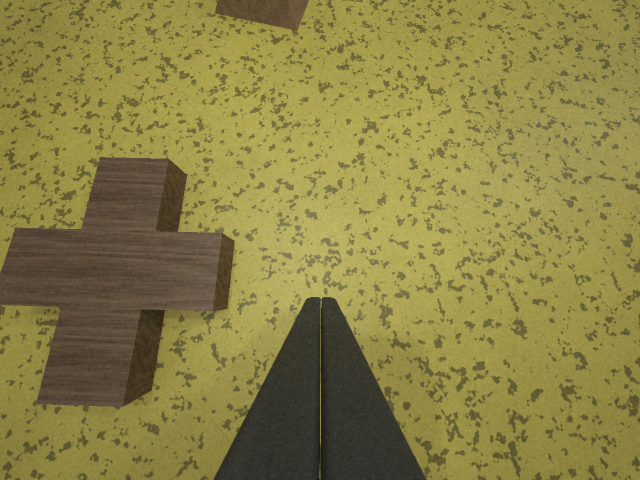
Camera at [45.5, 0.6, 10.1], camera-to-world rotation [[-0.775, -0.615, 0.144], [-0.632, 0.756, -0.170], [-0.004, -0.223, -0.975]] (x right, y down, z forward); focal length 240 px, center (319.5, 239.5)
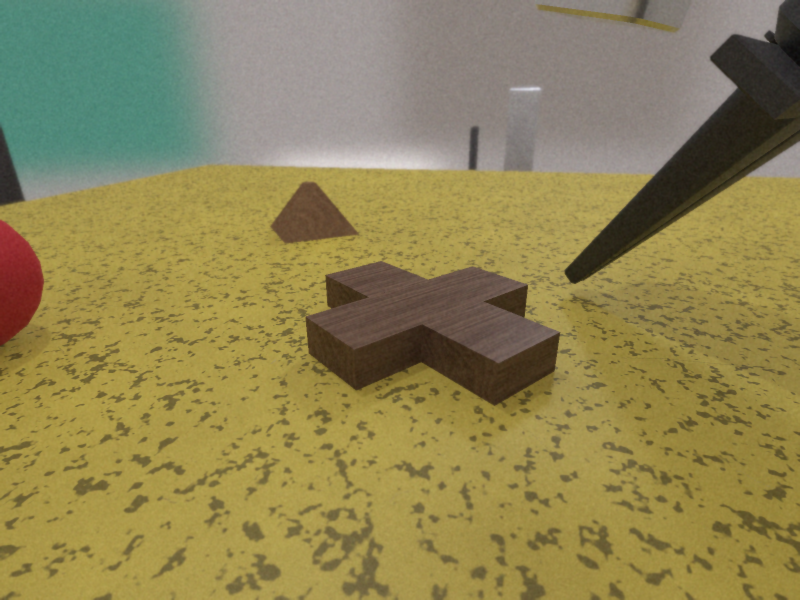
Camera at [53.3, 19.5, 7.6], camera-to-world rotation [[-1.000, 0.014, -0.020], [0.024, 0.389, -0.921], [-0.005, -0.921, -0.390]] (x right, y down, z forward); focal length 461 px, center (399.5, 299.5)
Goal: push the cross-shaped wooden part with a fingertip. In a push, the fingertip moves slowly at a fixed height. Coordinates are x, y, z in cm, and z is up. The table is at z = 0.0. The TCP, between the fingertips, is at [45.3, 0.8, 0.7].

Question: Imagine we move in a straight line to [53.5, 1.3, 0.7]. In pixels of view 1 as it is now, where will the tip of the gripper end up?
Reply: [164, 185]

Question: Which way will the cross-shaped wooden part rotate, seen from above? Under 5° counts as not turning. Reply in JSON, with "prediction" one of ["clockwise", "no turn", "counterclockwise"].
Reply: {"prediction": "counterclockwise"}

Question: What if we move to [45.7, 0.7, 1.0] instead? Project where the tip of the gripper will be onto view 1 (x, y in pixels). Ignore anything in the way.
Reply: [315, 294]
